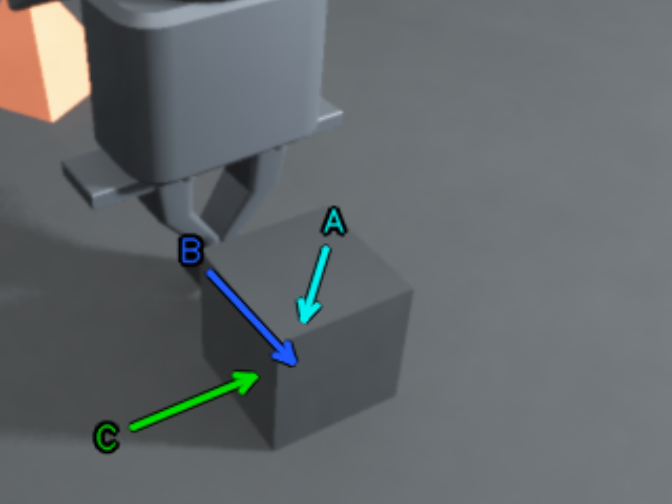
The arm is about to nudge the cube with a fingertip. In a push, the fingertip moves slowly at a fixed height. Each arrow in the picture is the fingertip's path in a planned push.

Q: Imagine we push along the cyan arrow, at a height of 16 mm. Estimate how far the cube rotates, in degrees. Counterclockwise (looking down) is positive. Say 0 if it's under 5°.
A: 0
